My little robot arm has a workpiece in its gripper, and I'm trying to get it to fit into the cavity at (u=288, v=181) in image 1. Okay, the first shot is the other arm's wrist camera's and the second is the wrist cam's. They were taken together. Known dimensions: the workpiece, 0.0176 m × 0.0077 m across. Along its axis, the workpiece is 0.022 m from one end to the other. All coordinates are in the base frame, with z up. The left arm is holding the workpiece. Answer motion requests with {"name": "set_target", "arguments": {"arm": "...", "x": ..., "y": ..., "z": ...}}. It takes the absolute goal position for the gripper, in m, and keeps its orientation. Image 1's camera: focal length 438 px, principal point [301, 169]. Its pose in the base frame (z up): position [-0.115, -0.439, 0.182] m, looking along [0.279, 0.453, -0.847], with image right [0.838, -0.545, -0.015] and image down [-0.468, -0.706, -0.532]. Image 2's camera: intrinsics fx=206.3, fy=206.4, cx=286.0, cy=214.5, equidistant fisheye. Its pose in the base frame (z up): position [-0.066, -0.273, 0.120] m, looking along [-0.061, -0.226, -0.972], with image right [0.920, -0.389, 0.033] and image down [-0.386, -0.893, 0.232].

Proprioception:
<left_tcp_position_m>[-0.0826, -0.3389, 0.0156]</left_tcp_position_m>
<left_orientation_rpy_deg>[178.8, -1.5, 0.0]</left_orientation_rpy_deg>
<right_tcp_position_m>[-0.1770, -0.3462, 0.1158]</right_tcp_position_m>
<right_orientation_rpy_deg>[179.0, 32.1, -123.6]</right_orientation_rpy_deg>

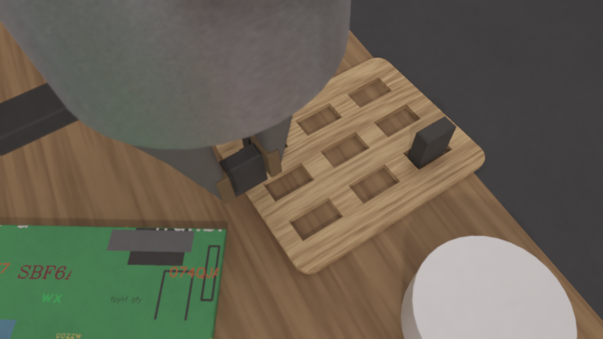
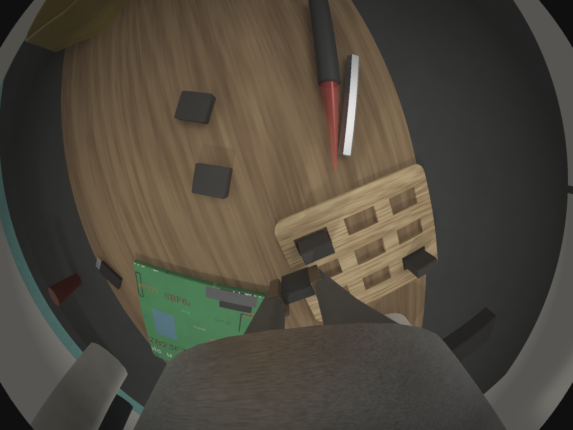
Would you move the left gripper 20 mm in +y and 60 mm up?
{"name": "set_target", "arguments": {"arm": "left", "x": -0.0826, "y": -0.3189, "z": 0.0756}}
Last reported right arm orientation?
[179.0, 32.1, -123.6]
